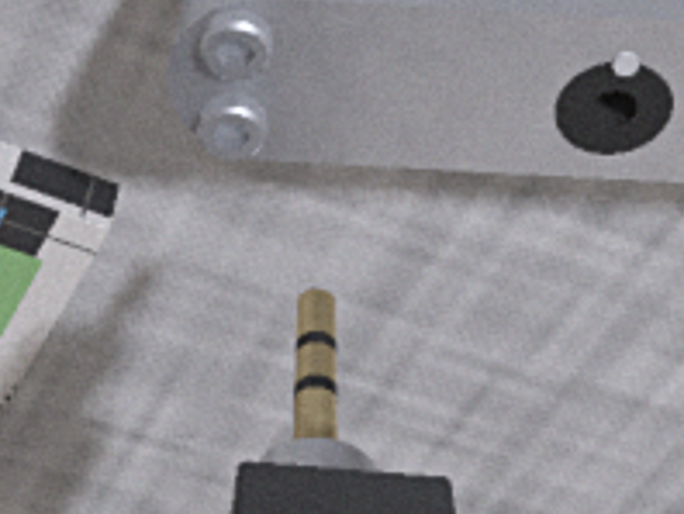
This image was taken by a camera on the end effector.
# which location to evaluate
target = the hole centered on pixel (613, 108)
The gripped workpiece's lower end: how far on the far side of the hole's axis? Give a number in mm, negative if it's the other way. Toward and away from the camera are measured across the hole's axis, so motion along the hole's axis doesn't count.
+16.8
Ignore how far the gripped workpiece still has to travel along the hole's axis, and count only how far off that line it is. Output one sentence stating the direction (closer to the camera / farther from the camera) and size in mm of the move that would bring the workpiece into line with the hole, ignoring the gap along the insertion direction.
Move it 16.8 mm closer to the camera.
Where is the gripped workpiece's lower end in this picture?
[316, 297]
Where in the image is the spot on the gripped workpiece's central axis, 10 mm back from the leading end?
[315, 420]
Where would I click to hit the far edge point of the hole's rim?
[615, 127]
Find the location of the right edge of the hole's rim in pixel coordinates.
[637, 105]
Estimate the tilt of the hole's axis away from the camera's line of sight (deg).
47°
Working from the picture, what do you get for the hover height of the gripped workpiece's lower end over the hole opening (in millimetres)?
0.1 mm
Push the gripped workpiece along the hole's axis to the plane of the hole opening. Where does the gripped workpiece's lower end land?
[316, 295]
